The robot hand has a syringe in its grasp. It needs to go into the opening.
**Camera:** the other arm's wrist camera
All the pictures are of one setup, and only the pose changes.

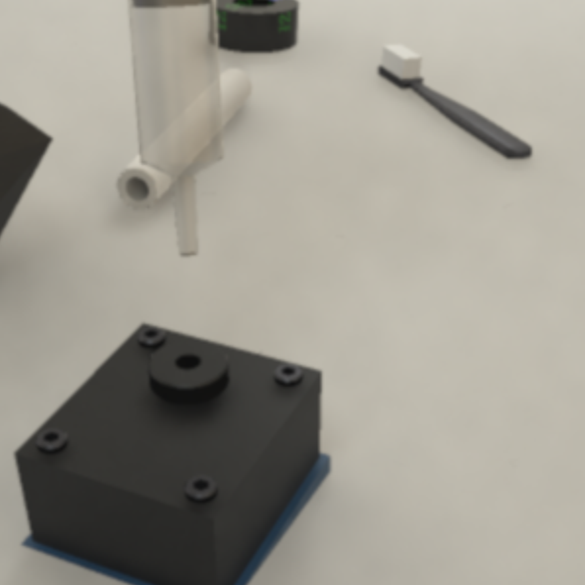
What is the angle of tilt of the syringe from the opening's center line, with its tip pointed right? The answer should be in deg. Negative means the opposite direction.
0
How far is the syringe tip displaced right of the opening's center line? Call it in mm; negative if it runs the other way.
1.6
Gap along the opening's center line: 24.2 mm

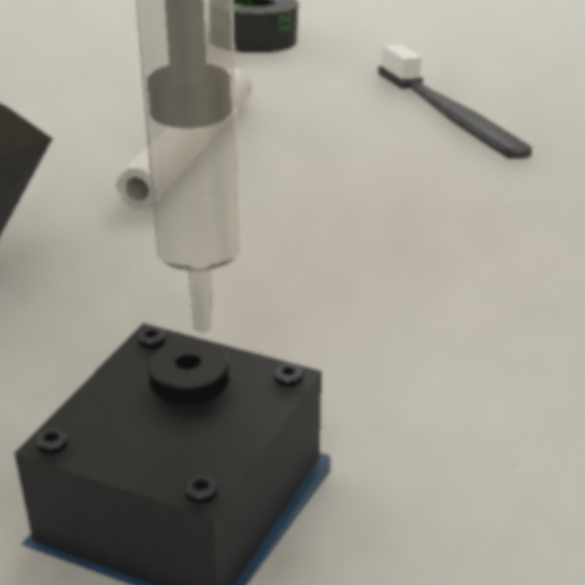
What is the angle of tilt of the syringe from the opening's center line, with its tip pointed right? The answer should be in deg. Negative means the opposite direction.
0
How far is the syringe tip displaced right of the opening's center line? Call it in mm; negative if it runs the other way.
3.6
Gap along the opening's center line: 9.2 mm

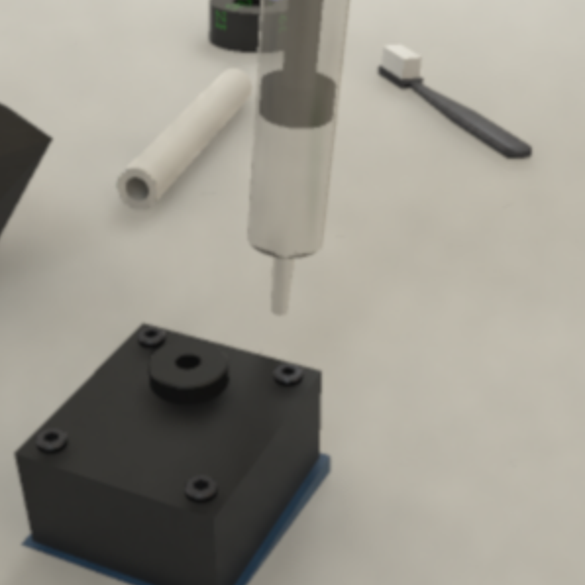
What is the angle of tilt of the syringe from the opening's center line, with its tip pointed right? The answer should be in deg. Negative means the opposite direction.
-4
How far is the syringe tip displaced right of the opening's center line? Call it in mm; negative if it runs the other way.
20.3
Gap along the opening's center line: 0.3 mm

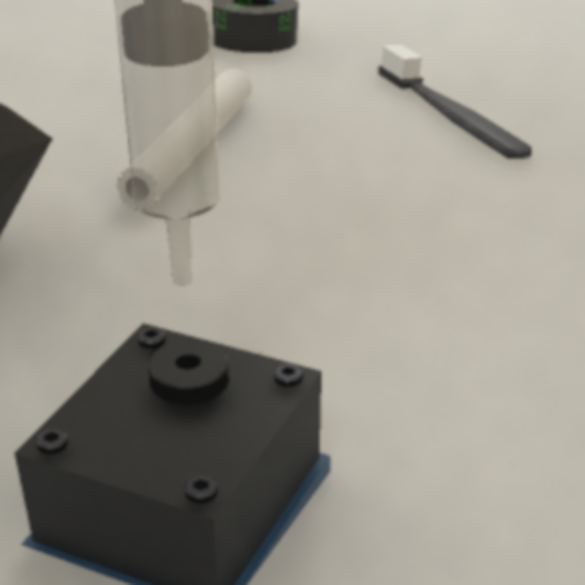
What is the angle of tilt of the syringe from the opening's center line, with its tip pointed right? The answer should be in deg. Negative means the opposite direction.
0
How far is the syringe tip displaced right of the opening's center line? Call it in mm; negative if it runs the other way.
0.0
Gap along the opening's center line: 20.0 mm

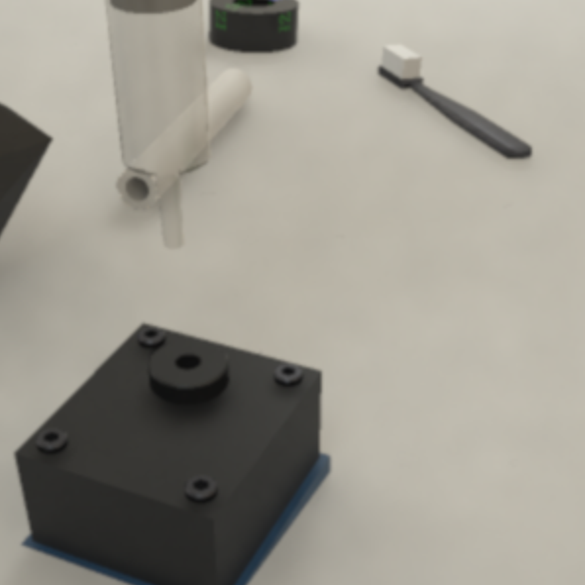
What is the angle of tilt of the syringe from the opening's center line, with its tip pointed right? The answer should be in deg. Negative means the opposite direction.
0
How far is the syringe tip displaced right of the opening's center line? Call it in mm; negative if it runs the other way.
-1.2
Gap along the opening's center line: 28.7 mm

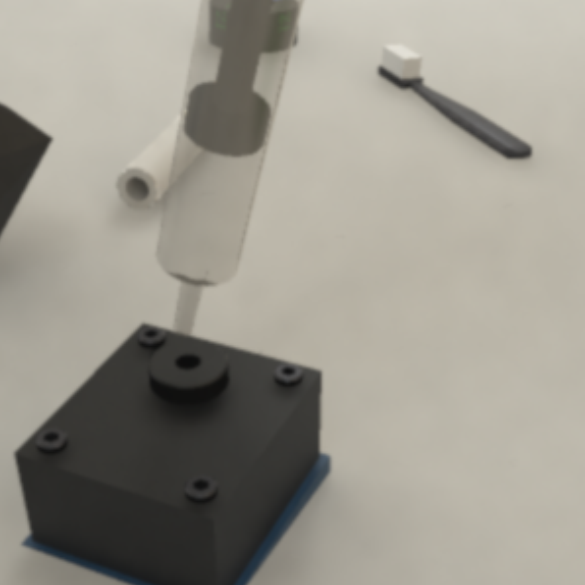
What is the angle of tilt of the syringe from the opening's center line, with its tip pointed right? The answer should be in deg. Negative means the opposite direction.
-12
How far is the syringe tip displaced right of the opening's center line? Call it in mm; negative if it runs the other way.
-0.7
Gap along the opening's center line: 7.5 mm

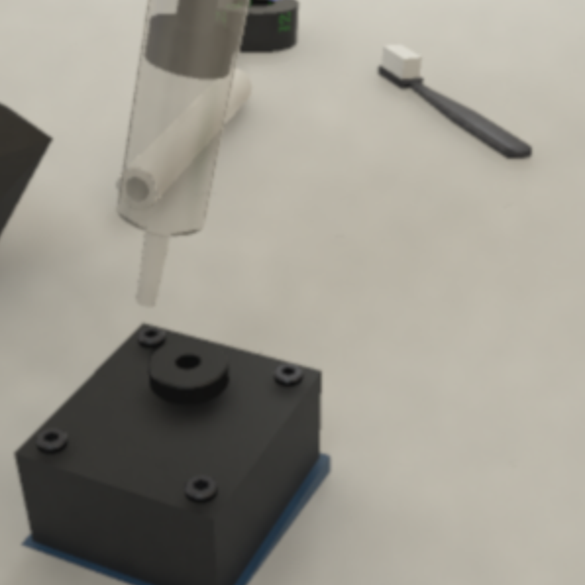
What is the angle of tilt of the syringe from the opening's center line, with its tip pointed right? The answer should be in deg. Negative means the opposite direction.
-13
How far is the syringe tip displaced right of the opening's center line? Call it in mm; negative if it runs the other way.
-7.5
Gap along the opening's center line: 20.8 mm

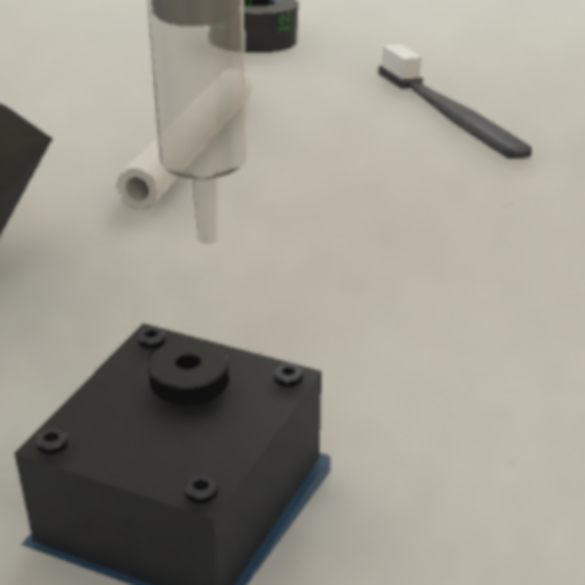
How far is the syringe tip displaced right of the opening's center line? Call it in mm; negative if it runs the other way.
5.5
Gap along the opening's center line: 26.9 mm
